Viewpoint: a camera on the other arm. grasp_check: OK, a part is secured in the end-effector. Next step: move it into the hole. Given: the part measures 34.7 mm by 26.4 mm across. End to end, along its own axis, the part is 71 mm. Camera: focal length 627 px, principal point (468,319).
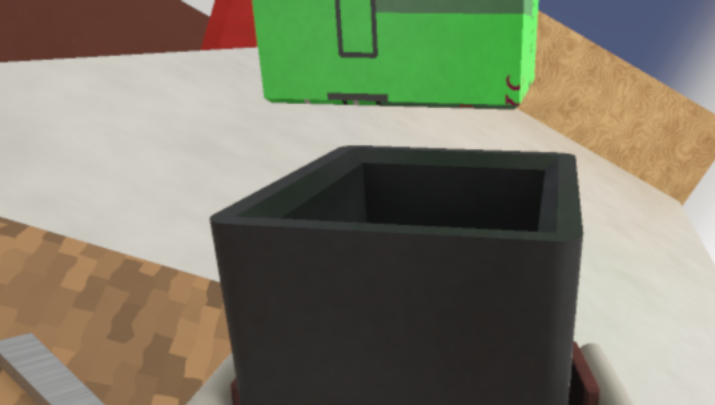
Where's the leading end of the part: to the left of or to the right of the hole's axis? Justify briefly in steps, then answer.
Tip at (423,91), hole at (429,179)
Gap along the axis ≈ 11.1 mm
Pushed straight in, it lands at (424,179)
Its miss has a component of 5.1 px left
Scale that way ≈ 7.51 px/mm
Offset = 5.1 / 7.51 = 0.7 mm
So: left
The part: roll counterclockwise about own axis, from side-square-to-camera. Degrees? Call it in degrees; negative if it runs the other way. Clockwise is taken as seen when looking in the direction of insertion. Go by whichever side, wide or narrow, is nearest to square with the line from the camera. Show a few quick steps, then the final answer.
Across its tip, its midline runs from (326,88) to (523,93)
Square to the camera, that would run from (321,90) to (522,91)
So it's rolled about 12° clockwise
So: -12
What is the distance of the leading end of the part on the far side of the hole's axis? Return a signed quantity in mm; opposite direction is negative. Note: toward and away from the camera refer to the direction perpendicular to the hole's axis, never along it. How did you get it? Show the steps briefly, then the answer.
Tip at (423,91), hole at (429,179)
Gap along the axis ≈ 11.1 mm
Pushed straight in, it lands at (424,179)
Its miss has a component of 0.1 px to the far side
Scale that way ≈ 1.67 px/mm
Offset = 0.1 / 1.67 = 0.1 mm
So: 0.1
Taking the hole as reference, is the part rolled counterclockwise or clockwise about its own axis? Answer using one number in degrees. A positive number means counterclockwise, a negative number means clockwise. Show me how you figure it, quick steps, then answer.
Across its tip, its midline runs from (326,88) to (523,93)
Matched to the hole, that would run from (326,88) to (523,93)
So it's rolled about 0°
So: 0
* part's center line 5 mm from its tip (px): (422,48)
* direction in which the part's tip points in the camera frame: [-0.01, 0.91, 0.42]
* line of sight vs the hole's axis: 77°
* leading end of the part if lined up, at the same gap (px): (428,91)
